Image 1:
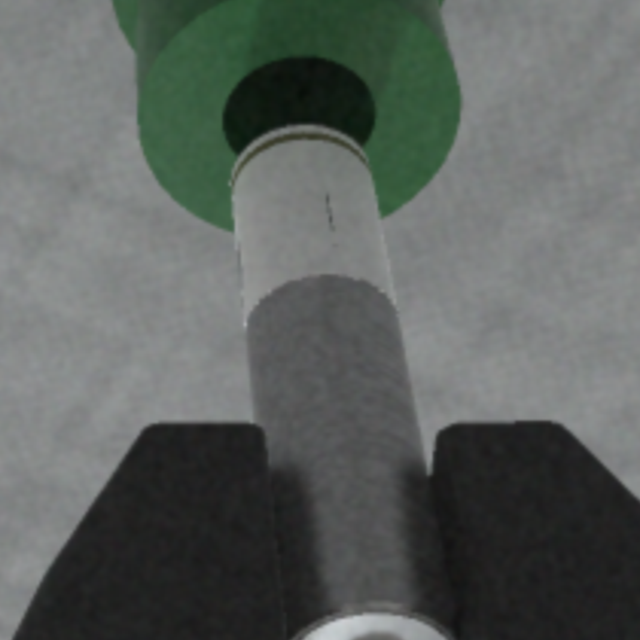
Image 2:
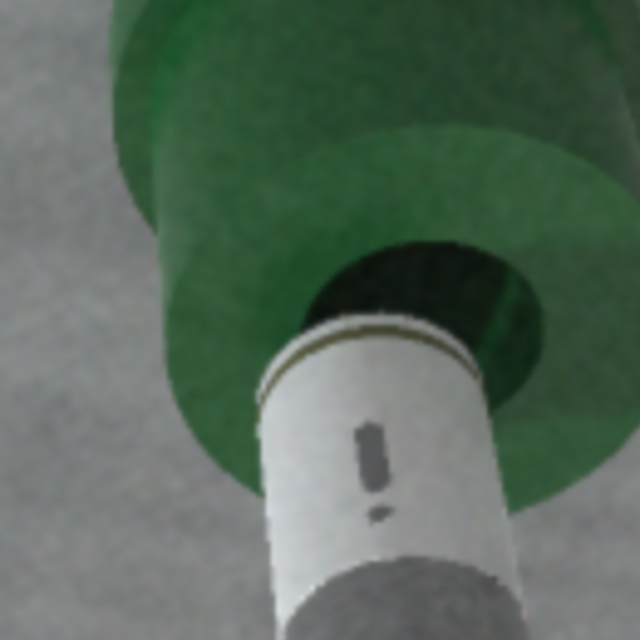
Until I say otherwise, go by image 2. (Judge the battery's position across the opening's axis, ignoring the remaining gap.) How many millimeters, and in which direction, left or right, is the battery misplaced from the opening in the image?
2.9 mm, left
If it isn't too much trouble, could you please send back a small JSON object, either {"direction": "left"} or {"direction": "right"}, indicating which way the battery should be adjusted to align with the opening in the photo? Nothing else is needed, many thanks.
{"direction": "right"}
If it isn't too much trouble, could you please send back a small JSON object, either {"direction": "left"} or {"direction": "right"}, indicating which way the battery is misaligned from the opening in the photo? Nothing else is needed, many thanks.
{"direction": "left"}
